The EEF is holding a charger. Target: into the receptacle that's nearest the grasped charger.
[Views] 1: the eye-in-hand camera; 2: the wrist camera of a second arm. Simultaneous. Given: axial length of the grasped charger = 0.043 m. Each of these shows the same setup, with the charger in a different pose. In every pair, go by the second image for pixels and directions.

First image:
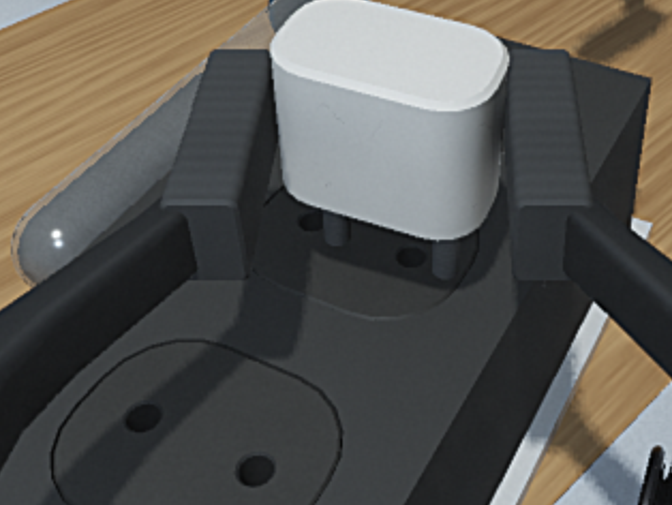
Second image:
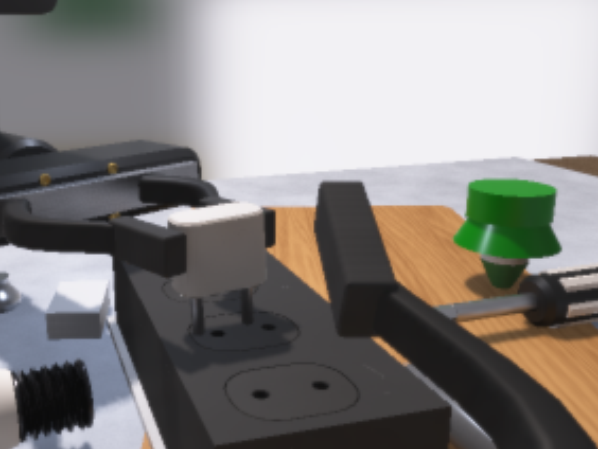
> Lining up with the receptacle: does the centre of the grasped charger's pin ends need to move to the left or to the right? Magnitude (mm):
right, 7 mm

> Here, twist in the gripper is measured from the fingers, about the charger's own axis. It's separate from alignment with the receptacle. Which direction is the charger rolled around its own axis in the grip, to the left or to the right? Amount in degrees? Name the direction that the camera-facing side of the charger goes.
left, 20°

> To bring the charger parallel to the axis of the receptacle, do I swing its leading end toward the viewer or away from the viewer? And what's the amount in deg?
away, 1°
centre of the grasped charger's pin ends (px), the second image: [223, 328]
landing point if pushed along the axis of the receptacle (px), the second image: [223, 330]
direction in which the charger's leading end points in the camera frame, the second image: [0.08, 0.97, 0.24]
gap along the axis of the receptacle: 1 mm

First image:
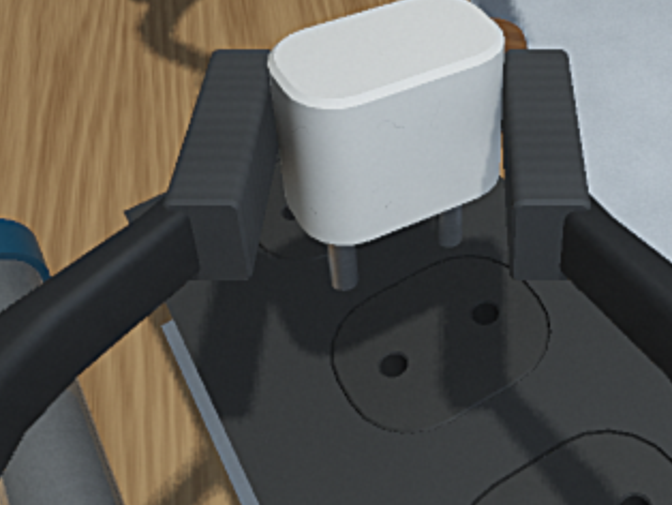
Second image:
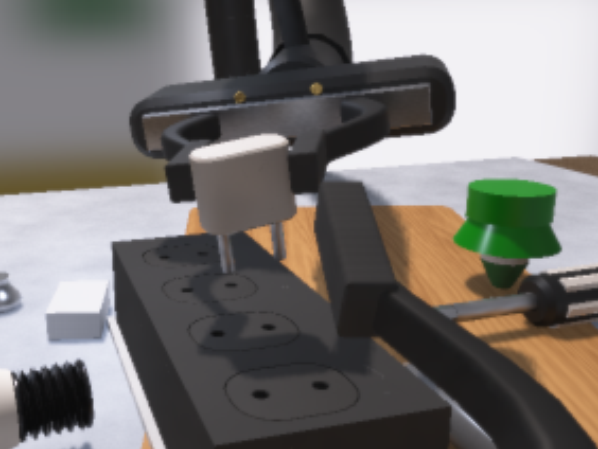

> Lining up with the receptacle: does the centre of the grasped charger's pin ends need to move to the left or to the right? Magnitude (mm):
left, 4 mm

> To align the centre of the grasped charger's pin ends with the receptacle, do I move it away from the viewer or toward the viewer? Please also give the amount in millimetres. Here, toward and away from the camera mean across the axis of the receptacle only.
toward, 1 mm

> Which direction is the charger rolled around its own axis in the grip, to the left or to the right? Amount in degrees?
right, 30°

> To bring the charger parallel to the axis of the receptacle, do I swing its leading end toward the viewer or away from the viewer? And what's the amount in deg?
toward, 4°
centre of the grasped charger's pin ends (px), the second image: [255, 265]
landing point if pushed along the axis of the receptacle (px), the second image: [254, 329]
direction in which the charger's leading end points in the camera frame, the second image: [0.16, 0.94, 0.31]
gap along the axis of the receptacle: 24 mm

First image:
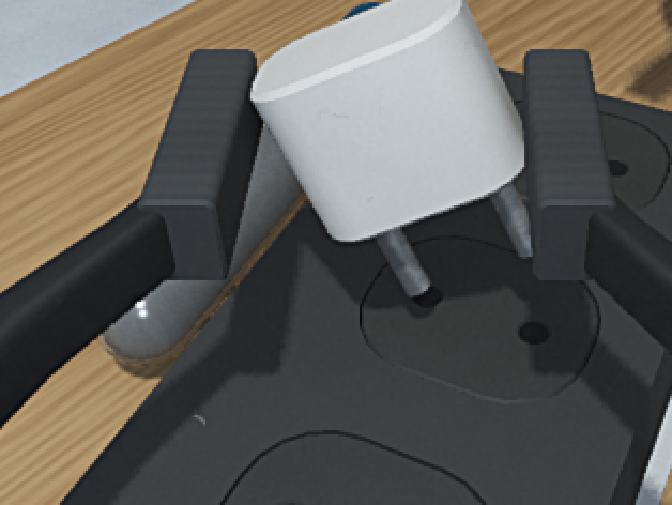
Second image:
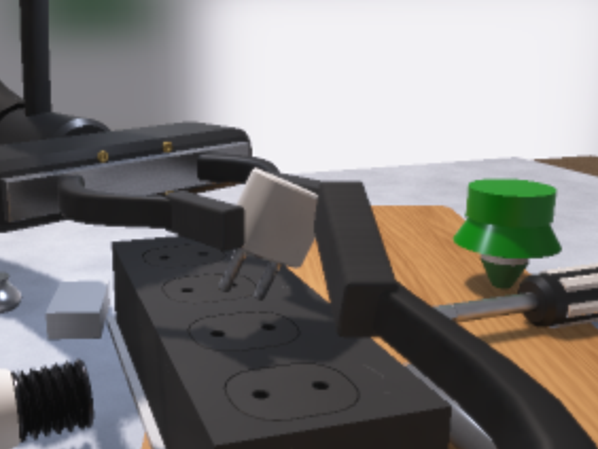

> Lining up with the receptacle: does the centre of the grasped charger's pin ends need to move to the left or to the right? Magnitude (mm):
right, 1 mm

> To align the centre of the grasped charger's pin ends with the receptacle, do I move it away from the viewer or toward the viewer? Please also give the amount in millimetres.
toward, 2 mm

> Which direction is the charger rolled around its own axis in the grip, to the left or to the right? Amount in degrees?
left, 3°

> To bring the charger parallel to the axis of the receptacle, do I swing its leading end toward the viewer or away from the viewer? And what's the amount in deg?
away, 9°
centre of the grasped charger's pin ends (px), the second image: [241, 294]
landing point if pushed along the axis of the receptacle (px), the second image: [241, 327]
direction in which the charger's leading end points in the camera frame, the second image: [-0.42, 0.90, 0.13]
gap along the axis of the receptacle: 13 mm

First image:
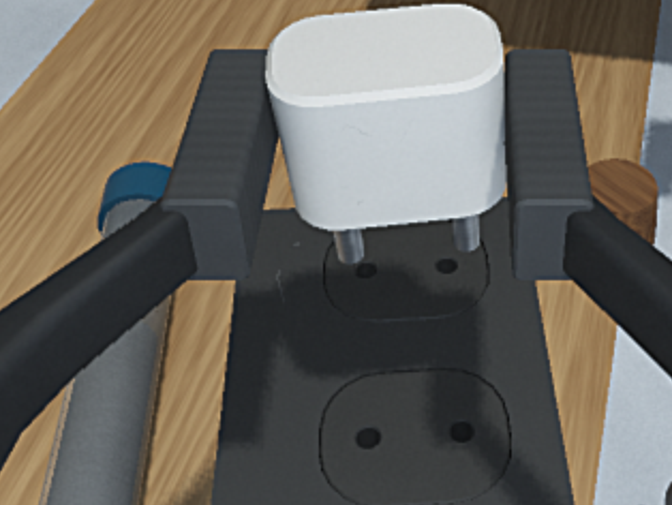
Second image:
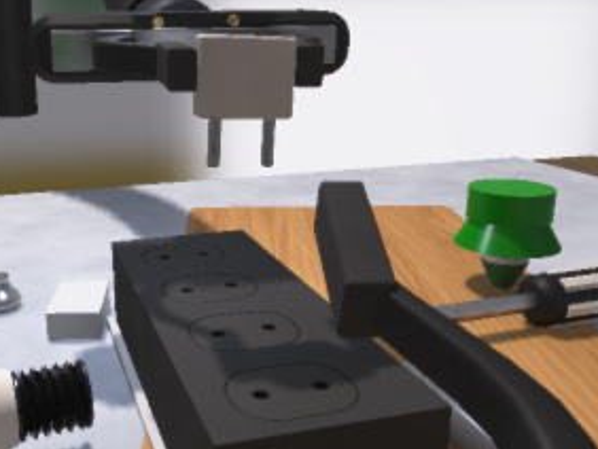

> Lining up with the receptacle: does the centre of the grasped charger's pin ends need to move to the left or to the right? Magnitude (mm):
right, 1 mm

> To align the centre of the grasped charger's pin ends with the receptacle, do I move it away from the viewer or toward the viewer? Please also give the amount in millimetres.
toward, 3 mm

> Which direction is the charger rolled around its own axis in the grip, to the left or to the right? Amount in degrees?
right, 5°

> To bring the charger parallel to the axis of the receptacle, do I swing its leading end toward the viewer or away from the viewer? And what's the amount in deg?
away, 3°
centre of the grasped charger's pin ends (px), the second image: [240, 166]
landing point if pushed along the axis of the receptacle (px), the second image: [240, 326]
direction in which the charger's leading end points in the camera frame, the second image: [-0.03, 0.98, 0.22]
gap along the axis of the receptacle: 59 mm
